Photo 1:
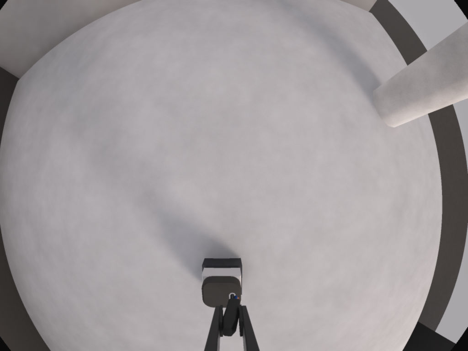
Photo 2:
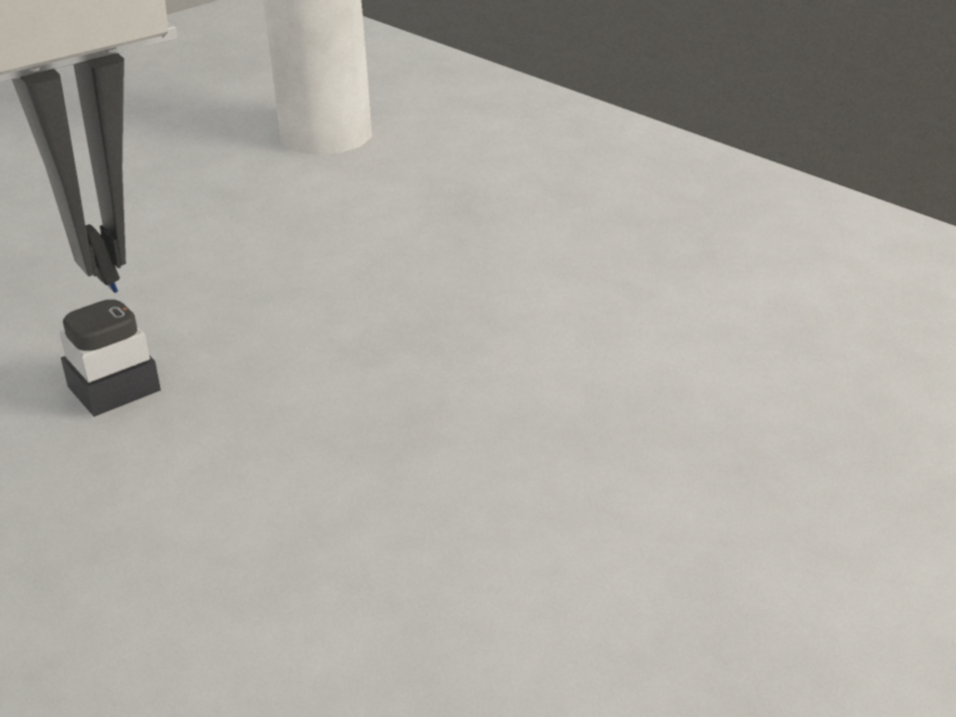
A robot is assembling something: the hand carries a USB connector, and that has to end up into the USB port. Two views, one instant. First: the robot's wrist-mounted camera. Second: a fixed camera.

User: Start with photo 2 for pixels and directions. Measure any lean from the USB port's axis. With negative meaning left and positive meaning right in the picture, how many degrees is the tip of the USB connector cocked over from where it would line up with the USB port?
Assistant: 9°

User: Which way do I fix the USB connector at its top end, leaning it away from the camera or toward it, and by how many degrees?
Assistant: Away from the camera, 3°

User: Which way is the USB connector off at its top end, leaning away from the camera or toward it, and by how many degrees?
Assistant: Toward the camera, 3°

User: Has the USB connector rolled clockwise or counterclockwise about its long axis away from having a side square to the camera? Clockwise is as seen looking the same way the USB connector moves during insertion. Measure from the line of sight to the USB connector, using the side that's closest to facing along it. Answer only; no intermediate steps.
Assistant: Counterclockwise

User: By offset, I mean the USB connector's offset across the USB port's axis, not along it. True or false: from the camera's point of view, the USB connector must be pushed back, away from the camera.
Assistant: False
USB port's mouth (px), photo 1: (232, 298)
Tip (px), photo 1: (235, 299)
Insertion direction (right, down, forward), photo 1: [-0.01, 0.10, 1.00]
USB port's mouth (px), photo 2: (116, 312)
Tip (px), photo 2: (113, 289)
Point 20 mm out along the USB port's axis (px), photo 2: (109, 277)
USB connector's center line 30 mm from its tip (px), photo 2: (92, 239)
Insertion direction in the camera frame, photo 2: [0.02, 0.83, 0.56]
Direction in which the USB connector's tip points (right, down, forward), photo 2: [0.15, 0.76, 0.64]
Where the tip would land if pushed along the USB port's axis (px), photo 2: (117, 306)
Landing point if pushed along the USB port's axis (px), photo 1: (235, 292)
